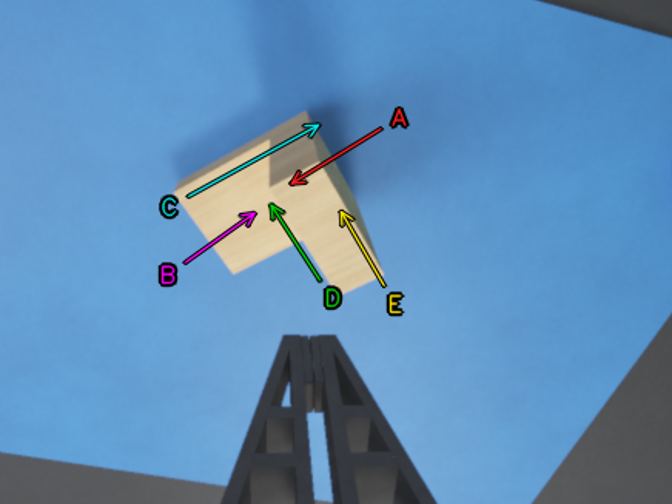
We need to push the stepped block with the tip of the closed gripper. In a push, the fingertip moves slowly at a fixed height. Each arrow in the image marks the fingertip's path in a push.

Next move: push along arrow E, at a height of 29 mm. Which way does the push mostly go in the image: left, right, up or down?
up

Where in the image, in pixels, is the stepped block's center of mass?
(294, 198)

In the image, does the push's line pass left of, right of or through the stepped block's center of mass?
Right of it

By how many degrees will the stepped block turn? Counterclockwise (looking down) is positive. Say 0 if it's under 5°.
9
